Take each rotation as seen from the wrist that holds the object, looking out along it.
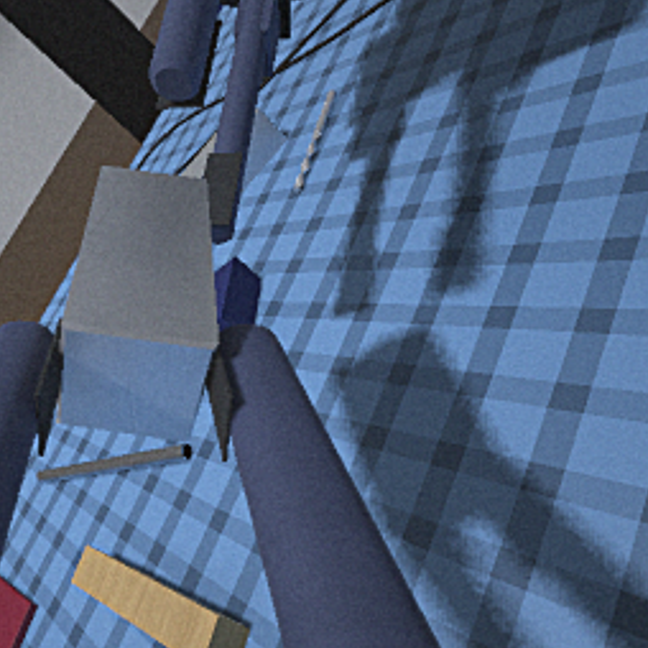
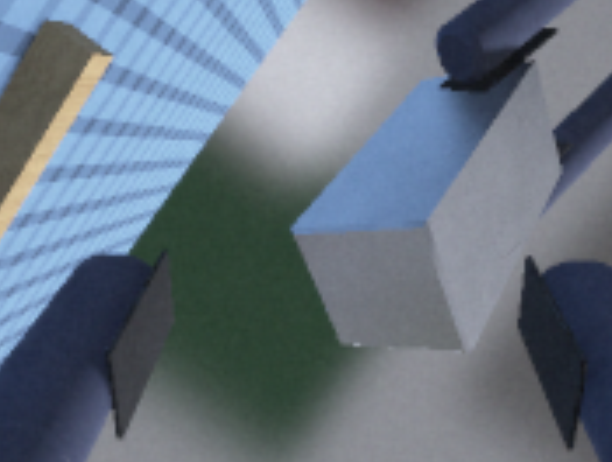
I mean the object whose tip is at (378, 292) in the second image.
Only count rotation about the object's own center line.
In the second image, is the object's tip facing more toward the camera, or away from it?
toward
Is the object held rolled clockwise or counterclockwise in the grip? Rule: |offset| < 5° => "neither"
clockwise
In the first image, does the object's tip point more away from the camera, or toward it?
away
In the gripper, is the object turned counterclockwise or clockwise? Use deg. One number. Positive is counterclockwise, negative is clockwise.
-6
